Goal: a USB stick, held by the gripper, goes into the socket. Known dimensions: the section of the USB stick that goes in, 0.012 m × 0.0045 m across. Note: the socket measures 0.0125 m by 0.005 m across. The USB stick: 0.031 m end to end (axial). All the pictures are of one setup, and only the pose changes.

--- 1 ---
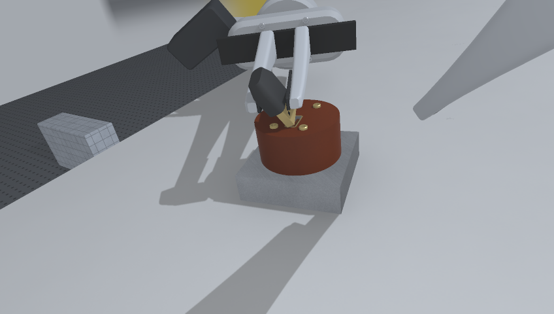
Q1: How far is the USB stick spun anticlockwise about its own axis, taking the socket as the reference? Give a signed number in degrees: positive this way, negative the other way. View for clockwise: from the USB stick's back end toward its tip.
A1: +6
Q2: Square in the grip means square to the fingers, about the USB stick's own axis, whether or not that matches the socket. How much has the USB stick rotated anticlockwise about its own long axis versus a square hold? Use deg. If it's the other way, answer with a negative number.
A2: -6
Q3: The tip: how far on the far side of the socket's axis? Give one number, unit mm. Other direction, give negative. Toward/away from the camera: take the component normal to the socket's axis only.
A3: -2
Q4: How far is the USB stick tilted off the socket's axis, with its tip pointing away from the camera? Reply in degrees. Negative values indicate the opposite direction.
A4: +14
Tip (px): (292, 118)
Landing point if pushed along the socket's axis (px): (292, 123)
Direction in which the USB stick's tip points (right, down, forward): [0.59, 0.56, 0.58]
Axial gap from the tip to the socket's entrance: 3 mm

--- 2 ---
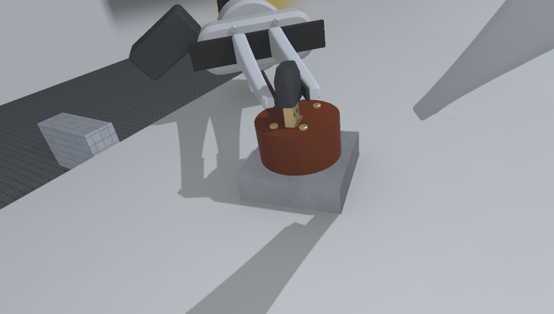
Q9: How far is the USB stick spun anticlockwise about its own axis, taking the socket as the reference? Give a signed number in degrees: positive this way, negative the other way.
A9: +2
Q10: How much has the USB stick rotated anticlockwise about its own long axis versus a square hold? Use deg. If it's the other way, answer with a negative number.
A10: -29
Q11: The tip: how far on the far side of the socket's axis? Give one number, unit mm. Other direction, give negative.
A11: -2
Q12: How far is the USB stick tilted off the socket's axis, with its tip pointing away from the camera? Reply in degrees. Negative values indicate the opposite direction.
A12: 0
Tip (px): (292, 122)
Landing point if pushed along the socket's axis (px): (292, 122)
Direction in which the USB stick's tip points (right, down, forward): [0.14, 0.85, 0.51]
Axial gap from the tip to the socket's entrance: 0 mm

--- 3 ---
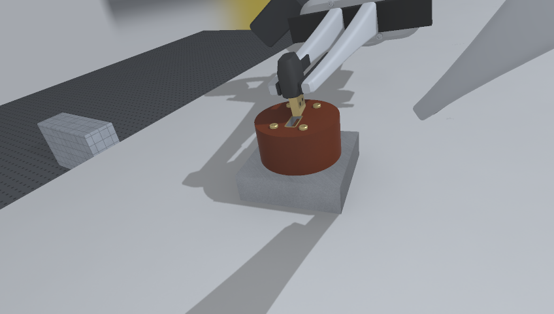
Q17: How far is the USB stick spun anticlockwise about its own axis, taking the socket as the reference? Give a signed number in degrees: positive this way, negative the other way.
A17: +3
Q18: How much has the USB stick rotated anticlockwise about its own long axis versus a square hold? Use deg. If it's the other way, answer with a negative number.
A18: +9
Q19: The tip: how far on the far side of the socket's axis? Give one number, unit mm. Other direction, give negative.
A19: +8
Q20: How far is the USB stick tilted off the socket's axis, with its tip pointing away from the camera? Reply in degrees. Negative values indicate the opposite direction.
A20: +1
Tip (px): (299, 111)
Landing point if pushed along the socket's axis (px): (299, 114)
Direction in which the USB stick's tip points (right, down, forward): [0.25, 0.83, 0.50]
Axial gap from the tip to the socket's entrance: 2 mm

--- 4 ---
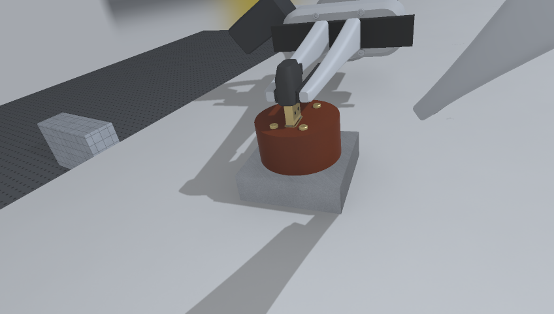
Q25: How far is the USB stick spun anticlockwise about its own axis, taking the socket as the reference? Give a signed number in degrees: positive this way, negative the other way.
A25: 0
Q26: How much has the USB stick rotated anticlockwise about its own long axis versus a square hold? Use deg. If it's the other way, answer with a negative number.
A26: 0
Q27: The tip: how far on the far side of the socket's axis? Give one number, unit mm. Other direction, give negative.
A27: 0
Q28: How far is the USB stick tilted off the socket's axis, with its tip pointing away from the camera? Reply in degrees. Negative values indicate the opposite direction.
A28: 0
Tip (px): (293, 120)
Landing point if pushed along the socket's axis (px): (293, 121)
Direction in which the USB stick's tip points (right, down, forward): [0.14, 0.85, 0.51]
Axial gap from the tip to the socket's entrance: 0 mm

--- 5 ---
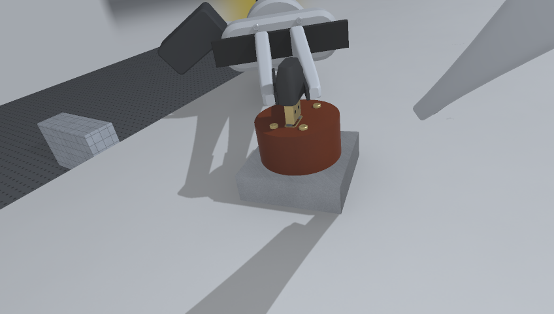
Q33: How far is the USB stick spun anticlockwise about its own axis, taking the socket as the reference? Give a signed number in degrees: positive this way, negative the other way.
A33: -1
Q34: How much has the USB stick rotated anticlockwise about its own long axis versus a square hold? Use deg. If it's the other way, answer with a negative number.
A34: -24
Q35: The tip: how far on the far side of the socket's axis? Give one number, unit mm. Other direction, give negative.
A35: 0
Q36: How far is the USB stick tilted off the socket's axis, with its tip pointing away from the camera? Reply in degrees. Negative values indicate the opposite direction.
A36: +5
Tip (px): (293, 118)
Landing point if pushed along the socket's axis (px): (293, 121)
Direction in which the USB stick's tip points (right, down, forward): [0.11, 0.81, 0.58]
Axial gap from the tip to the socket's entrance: 2 mm

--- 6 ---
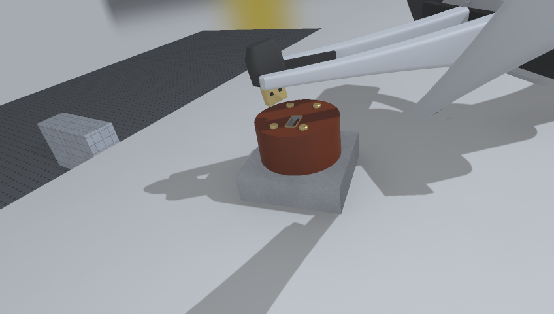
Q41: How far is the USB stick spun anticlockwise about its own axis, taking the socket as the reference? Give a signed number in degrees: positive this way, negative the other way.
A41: -37
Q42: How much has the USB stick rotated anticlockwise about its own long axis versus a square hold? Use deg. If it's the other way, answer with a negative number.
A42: +22
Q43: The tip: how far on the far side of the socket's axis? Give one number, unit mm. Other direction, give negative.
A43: +3
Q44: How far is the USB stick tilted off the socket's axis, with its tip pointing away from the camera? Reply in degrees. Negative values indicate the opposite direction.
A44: 0
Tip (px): (276, 101)
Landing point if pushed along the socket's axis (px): (279, 120)
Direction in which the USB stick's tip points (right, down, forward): [0.28, 0.83, 0.49]
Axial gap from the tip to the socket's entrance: 11 mm

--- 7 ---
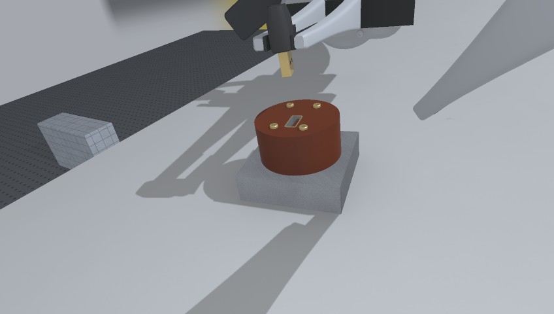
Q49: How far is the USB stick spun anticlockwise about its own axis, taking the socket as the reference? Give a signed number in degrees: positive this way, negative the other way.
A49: +11
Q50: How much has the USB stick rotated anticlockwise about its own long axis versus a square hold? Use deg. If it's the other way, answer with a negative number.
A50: +11
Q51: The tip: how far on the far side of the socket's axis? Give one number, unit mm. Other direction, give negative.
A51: -2
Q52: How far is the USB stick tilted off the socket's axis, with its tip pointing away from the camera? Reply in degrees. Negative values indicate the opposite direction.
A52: -4
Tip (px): (288, 73)
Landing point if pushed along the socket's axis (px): (294, 122)
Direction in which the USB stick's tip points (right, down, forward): [0.19, 0.88, 0.44]
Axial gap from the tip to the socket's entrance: 26 mm
